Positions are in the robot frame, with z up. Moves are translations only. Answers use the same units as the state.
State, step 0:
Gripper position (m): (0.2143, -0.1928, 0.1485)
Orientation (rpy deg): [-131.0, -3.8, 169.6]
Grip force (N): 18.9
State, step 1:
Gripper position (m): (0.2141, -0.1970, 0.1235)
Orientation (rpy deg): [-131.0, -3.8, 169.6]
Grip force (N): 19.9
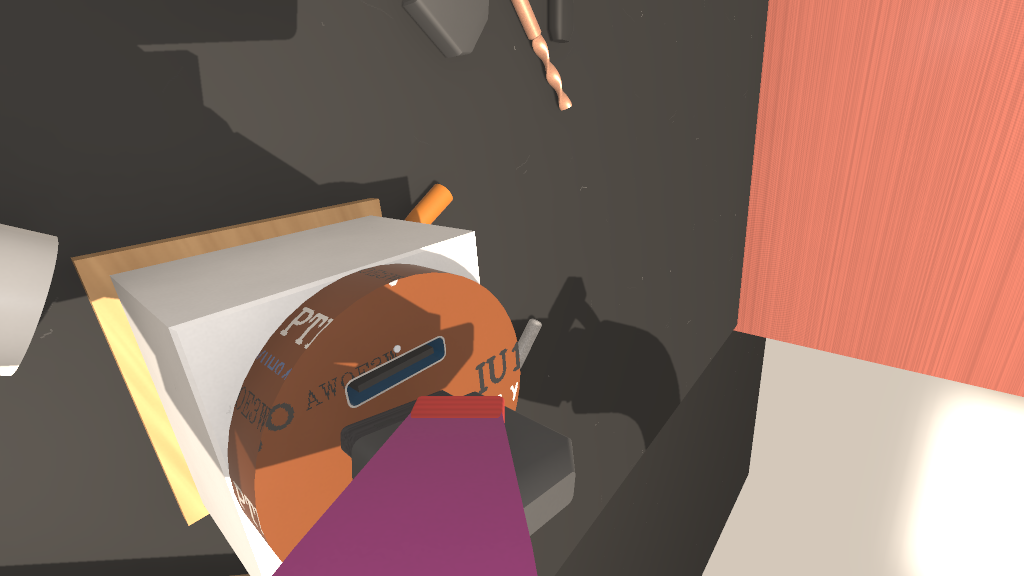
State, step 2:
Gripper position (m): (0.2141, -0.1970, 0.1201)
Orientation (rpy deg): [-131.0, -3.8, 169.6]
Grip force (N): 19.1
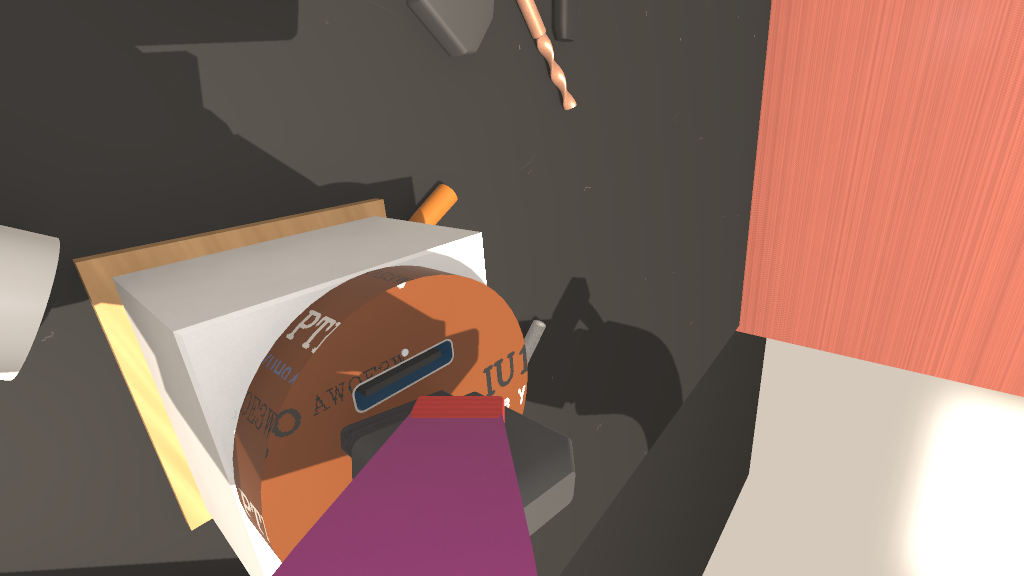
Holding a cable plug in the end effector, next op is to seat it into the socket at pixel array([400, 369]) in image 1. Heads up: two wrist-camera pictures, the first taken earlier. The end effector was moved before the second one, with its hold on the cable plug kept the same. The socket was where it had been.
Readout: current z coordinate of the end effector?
0.1201

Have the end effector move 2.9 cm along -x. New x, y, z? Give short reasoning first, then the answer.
Now at (0.2141, -0.1970, 0.1201)
Move by (-0.0290, 0.0000, 0.0000)
x: 0.2141 - 0.0290 = 0.1851
y: -0.1970 + 0.0000 = -0.1970
z: 0.1201 + 0.0000 = 0.1201
Answer: (0.1851, -0.1970, 0.1201)

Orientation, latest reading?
[-131.0, -3.8, 169.6]

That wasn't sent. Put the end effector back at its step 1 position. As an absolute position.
(0.2141, -0.1970, 0.1235)
